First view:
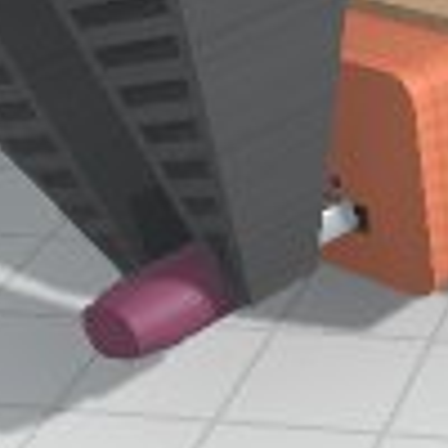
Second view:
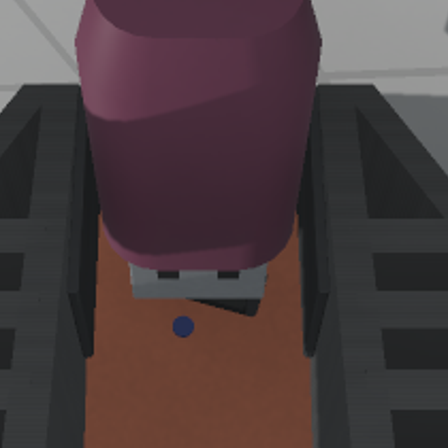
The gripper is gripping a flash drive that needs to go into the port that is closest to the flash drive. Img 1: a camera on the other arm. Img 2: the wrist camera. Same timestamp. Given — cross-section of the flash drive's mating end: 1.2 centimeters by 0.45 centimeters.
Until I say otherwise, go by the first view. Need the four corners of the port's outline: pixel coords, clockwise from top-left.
(311, 188), (367, 207), (370, 235), (315, 216)

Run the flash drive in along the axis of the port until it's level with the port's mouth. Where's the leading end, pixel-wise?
(339, 207)

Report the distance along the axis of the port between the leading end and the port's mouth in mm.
2 mm

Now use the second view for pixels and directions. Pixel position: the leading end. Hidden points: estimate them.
(198, 277)

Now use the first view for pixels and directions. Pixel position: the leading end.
(330, 212)

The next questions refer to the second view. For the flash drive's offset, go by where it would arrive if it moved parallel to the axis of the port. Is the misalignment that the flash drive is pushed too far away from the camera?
No

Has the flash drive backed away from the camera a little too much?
No

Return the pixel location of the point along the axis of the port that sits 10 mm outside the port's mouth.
(199, 231)

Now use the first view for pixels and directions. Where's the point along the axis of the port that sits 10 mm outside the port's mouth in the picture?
(294, 237)

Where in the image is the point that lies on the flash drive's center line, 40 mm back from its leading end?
(131, 322)

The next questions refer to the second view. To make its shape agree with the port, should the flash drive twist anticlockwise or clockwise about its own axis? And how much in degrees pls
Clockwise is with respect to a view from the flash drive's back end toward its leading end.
Clockwise, 17 degrees

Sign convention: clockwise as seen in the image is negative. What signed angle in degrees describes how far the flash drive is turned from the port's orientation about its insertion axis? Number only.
17

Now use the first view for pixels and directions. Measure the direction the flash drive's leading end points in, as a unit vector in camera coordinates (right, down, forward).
[0.63, -0.49, 0.60]

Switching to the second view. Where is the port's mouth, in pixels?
(199, 278)

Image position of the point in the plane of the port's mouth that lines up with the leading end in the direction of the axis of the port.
(198, 286)

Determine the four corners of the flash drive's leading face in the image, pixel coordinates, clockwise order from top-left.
(134, 255), (262, 255), (263, 299), (133, 299)

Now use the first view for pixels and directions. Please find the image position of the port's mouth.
(340, 211)

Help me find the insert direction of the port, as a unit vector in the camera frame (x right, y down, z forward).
[0.63, -0.49, 0.60]
